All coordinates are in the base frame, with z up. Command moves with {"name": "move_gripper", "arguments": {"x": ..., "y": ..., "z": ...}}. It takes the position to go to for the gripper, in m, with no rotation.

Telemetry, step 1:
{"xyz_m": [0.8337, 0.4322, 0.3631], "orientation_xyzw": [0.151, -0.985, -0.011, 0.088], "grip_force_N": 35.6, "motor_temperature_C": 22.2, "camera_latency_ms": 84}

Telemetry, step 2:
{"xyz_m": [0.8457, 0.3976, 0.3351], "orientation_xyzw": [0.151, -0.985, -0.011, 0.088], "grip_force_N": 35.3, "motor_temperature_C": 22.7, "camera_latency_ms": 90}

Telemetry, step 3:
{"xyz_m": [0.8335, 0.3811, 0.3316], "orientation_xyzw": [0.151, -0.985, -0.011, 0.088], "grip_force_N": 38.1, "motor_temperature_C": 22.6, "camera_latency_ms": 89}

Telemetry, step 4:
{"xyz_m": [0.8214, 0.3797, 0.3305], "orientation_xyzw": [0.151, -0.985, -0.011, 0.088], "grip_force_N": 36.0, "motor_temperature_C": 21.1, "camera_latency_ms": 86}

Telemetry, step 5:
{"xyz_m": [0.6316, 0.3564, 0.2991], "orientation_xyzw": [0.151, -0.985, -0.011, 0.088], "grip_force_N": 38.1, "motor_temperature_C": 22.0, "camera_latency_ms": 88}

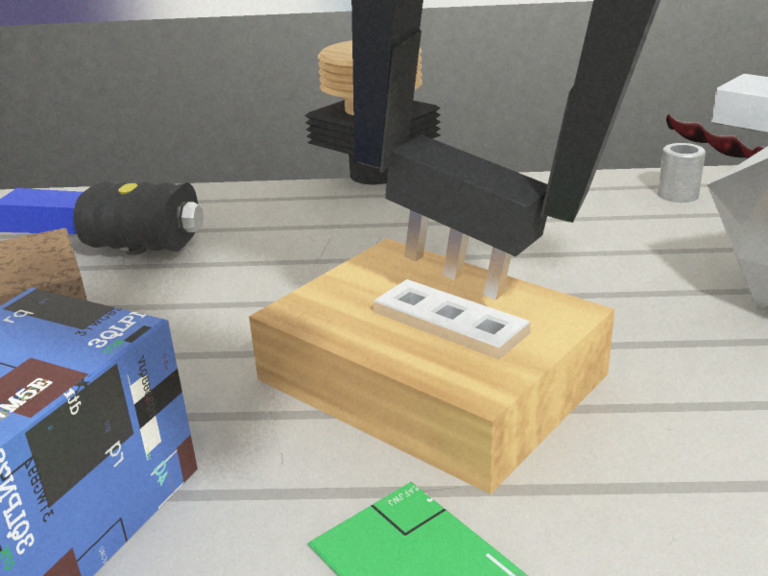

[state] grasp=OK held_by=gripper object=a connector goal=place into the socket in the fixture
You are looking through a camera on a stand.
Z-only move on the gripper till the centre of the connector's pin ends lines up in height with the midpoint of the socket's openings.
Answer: {"name": "move_gripper", "arguments": {"x": 0.6316, "y": 0.3564, "z": 0.2926}}
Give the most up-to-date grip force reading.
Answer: 38.1 N
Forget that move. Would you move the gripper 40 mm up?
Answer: {"name": "move_gripper", "arguments": {"x": 0.6316, "y": 0.3564, "z": 0.3391}}
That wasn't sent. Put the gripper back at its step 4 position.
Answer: {"name": "move_gripper", "arguments": {"x": 0.8214, "y": 0.3797, "z": 0.3305}}
